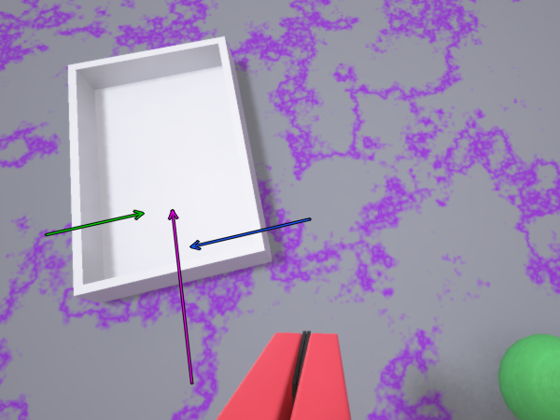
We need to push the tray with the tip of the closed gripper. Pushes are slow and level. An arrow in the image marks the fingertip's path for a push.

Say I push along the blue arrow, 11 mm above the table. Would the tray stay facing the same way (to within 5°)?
No.
